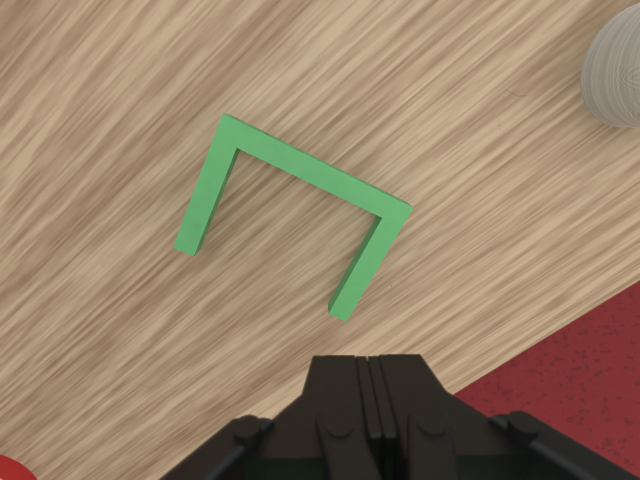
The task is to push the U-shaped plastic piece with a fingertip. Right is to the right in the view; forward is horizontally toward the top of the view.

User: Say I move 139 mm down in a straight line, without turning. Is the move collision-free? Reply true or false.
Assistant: true
